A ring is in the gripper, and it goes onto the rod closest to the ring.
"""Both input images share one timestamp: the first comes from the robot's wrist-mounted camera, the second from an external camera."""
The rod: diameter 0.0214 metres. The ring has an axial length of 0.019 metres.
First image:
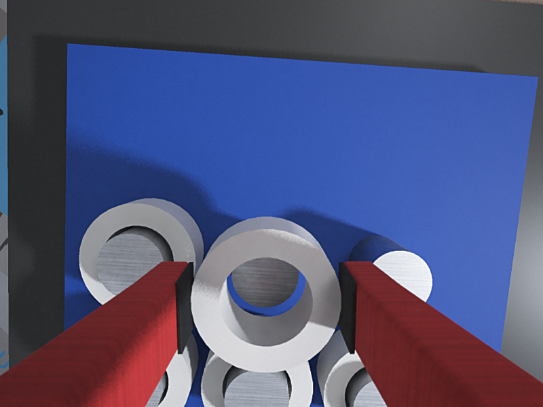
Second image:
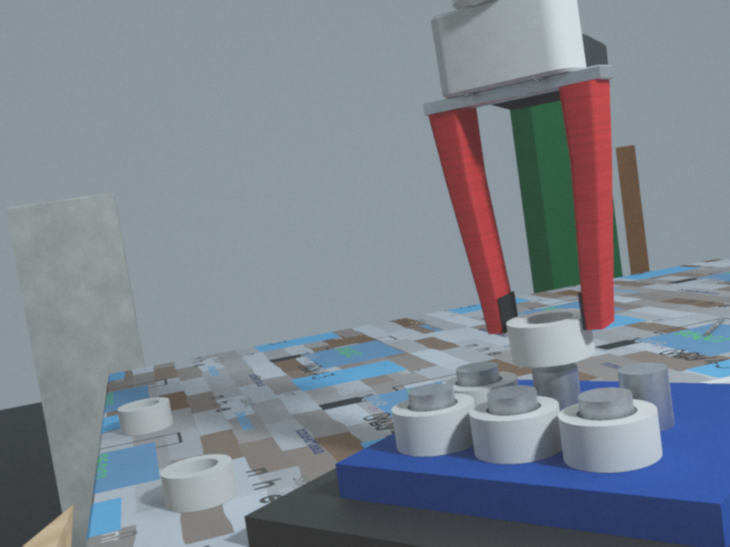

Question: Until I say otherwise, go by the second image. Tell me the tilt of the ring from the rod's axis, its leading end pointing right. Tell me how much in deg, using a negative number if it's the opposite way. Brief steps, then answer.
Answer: Leading end at (553, 356)
10 mm back along its center line: (550, 336)
If it were straight, that would be at (550, 335)
The difference has a component of 0.4 px left
At about 2.16 px/mm, that's 0.4 / 2.16 = 0.2 mm
Its tail end leans asin(0.2 / 10) = 1° that way, so its leading end points right
=> 1

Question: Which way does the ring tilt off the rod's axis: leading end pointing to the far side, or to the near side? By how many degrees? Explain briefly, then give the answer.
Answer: If it were straight, the ring would be seen about 78° from end-on
It's seen about 76° from end-on
Its tail end leans 78 - 76 = 2° to the near side, so its leading end points to the far side
=> Far side, 2°

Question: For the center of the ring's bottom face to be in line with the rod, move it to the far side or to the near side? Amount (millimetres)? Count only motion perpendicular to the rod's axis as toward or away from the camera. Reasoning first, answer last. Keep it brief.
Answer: The second image: leading end at (553, 356), rod at (554, 367)
The first image: leading end at (266, 279), rod at (265, 275)
Let g be the gap along the axis, d the offset away from the second image's camera, and s the offset to the right in the second image
s ≈ 0.3 mm
In the second image it looks 5.3 mm out along the axis: 0.97 g + 0.22 d = 5.3
In the first image it looks 1.2 mm out along the axis: 0.28 g - 0.89 d - 0.36 s = 1.2
Solving: g = 5.4 mm, d = 0.2 mm
=> Near side, 0.2 mm

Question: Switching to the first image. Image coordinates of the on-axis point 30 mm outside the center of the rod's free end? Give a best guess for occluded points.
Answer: (265, 309)

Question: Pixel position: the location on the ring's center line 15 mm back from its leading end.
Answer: (266, 297)

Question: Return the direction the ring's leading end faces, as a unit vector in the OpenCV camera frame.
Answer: [0.00, -0.14, 0.99]

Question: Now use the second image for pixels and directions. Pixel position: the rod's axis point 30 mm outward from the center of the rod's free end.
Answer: (546, 305)

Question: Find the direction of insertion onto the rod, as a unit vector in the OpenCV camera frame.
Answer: [0.15, 0.99, 0.09]

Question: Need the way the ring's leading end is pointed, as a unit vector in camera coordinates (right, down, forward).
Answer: [0.17, 0.98, 0.11]

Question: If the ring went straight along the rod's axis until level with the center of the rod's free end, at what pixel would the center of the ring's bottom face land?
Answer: (554, 367)

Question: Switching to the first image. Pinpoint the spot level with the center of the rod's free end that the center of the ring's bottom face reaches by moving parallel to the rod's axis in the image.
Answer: (266, 274)
